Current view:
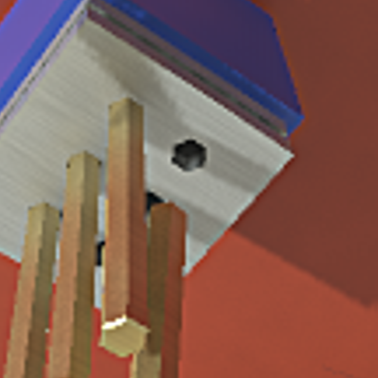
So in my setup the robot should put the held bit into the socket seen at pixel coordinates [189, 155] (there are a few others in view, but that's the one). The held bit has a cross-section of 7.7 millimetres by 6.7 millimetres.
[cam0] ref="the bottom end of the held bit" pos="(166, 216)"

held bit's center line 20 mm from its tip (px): (161, 287)
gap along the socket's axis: 29.6 mm
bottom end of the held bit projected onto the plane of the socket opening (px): (162, 140)
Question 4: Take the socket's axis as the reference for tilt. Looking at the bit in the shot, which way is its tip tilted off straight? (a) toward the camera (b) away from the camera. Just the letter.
a
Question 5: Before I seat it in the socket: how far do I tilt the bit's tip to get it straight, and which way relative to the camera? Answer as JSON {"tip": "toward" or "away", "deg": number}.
{"tip": "away", "deg": 4}
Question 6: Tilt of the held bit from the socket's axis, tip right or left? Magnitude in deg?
4° right
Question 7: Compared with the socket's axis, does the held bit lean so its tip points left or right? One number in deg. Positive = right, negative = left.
4
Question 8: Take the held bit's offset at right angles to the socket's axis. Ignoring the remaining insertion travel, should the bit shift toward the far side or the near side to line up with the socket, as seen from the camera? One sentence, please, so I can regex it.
It should shift toward the far side.
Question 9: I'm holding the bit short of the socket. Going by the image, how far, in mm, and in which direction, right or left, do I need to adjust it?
5.3 mm, right
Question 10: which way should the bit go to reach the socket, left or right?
right
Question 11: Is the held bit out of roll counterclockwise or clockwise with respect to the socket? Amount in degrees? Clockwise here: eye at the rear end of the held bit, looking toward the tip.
8° clockwise
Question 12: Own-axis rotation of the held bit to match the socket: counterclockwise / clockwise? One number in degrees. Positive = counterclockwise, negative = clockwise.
8
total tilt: 6°
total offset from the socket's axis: 6.6 mm
